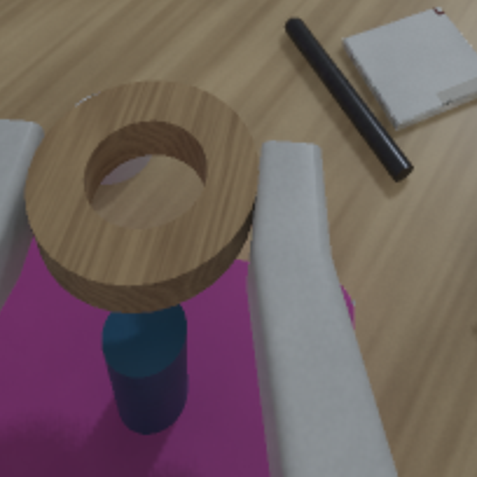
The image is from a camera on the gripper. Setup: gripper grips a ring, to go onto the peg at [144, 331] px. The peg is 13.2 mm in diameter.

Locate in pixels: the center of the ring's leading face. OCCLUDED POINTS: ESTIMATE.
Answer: (149, 204)
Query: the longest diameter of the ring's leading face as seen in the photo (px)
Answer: 224 px
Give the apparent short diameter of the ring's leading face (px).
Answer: 191 px
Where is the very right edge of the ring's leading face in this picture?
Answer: (252, 184)
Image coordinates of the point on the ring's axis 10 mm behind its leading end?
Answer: (147, 174)
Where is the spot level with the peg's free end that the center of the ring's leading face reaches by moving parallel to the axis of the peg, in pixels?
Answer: (152, 232)
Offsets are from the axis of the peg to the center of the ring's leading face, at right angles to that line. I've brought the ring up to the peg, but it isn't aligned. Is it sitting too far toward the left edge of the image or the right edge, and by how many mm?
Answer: The right edge, 3 mm
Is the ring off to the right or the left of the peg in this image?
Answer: The right
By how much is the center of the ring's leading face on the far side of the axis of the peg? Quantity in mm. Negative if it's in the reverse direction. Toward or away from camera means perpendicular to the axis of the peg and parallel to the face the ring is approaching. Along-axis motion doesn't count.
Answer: 16
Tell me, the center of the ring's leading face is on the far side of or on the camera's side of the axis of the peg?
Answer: far side
